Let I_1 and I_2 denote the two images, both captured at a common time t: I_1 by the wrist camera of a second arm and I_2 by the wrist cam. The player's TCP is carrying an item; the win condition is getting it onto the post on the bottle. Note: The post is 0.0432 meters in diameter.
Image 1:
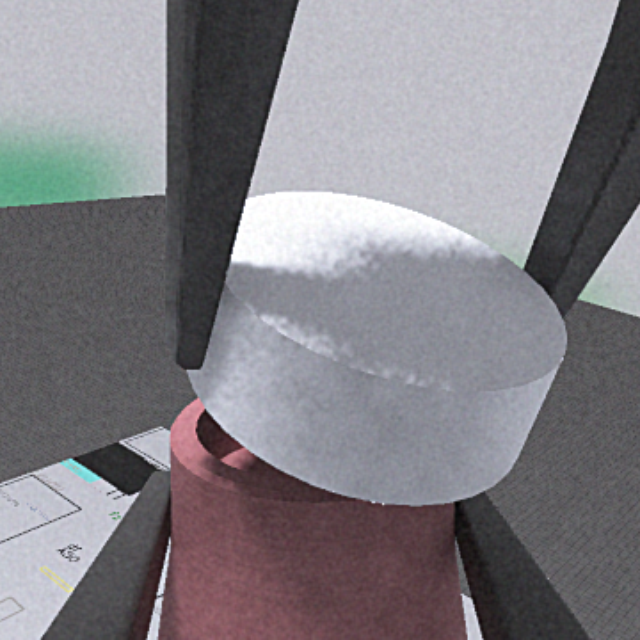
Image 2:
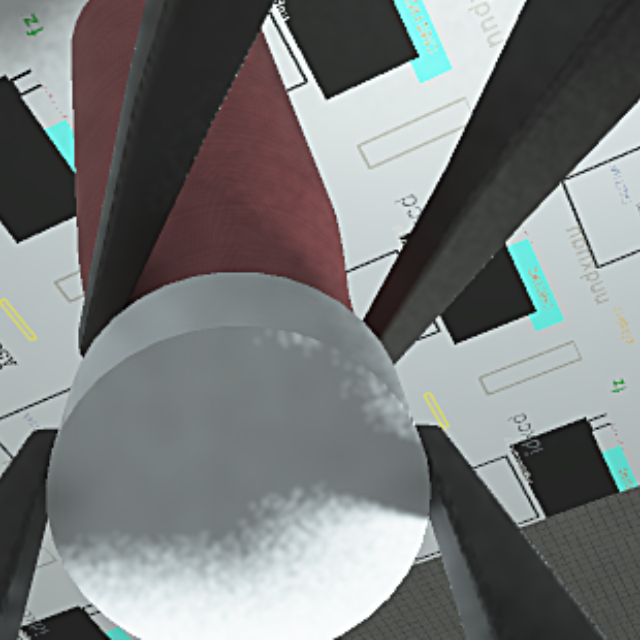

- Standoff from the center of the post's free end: 10 mm

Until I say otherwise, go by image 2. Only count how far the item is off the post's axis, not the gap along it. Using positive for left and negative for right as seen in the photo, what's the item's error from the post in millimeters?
+2 mm
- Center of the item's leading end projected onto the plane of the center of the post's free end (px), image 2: (226, 379)

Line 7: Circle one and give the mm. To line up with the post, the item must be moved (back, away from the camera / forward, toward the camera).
Back, away from the camera, 8 mm

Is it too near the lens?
Yes
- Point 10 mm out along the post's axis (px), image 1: (313, 360)
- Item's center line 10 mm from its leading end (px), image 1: (373, 319)
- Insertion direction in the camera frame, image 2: [-0.15, -0.54, 0.83]
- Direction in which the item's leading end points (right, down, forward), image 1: [-0.24, 0.88, 0.41]
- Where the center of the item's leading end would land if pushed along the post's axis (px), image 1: (353, 441)
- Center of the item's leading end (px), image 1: (354, 377)

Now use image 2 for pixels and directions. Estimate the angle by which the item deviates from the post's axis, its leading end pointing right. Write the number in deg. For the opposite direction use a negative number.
5.0

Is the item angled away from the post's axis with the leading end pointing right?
Yes
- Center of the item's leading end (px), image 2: (236, 429)

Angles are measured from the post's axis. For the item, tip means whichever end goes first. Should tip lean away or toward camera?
toward

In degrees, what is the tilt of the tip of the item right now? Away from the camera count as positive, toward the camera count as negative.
+18.8°
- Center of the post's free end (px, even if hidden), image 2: (244, 413)
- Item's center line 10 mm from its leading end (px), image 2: (237, 469)
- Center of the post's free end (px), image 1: (312, 422)

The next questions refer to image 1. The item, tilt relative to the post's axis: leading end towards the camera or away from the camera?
Away
